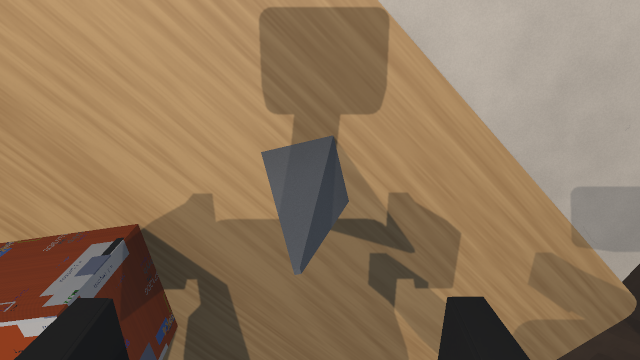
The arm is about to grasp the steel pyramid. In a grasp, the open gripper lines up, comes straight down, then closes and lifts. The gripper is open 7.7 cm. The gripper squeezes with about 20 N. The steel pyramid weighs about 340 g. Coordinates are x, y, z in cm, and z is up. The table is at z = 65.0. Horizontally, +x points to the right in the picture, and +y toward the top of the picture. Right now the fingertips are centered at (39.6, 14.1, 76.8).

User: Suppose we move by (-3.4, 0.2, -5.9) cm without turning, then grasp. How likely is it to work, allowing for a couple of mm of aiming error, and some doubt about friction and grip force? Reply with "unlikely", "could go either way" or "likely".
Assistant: unlikely
